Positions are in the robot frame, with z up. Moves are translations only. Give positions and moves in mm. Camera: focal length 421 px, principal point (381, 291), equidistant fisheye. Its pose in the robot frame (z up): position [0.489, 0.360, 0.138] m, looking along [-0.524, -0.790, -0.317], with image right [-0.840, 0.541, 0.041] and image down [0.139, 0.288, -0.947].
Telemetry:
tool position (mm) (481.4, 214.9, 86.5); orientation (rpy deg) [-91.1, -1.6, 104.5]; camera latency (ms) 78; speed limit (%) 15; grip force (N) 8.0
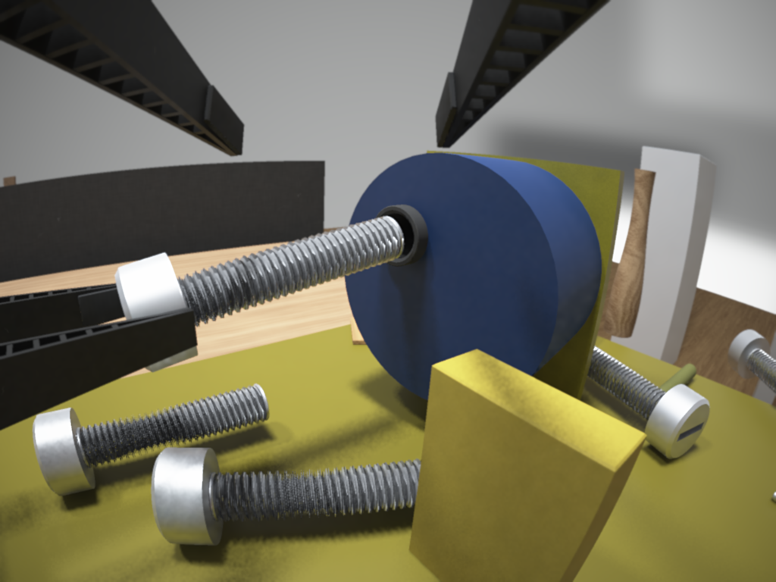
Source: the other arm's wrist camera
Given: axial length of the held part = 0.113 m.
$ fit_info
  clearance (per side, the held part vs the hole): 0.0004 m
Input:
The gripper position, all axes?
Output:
(481.4, 214.9, 86.5)

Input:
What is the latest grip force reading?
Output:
8.0 N

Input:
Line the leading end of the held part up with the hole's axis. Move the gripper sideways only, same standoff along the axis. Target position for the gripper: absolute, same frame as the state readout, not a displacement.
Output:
(481.7, 213.6, 86.3)

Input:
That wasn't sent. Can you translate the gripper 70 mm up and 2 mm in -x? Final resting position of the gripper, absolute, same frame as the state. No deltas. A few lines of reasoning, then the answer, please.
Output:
Now at (481.4, 214.9, 86.5)
Move by (-2.0, 0.0, 70.0)
x: 481.4 - 2.0 = 479.4
y: 214.9 + 0.0 = 214.9
z: 86.5 + 70.0 = 156.5
Final answer: (479.4, 214.9, 156.5)
